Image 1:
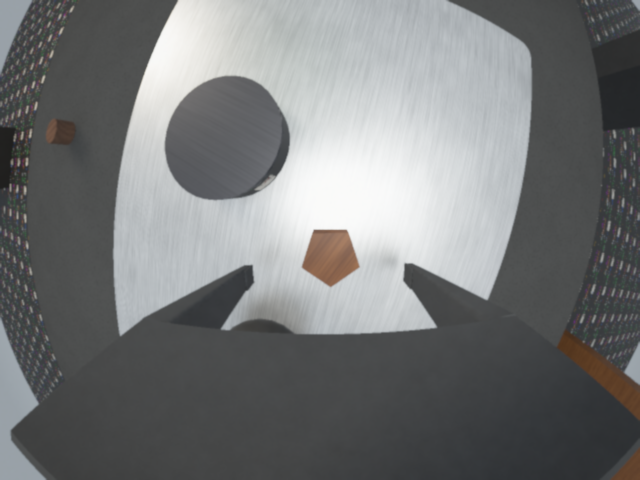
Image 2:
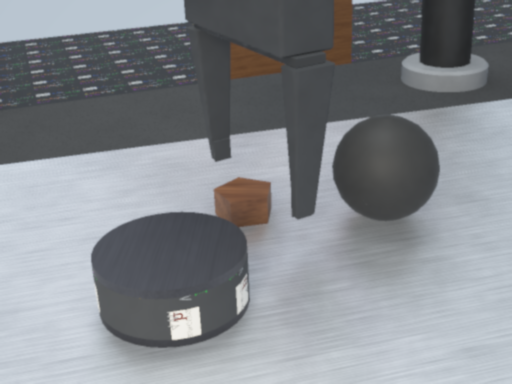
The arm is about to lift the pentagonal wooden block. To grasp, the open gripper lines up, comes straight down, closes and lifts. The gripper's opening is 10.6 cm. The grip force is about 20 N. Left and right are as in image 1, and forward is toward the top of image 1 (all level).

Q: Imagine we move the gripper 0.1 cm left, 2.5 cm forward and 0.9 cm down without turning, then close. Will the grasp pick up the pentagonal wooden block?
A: Yes
